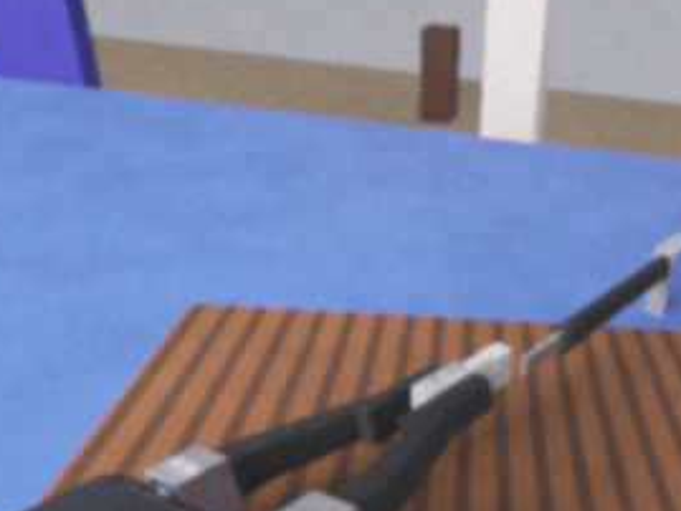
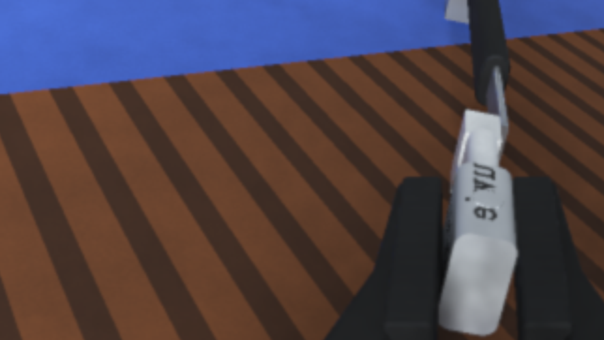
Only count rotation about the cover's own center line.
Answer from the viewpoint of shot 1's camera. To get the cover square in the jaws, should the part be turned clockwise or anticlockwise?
Anticlockwise
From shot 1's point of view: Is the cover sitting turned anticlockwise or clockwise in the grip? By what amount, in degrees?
Clockwise, 13°
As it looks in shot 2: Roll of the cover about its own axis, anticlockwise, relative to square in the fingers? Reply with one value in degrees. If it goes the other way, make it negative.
-13
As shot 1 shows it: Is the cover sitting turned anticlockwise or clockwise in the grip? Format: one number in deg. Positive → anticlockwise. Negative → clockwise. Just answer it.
-13
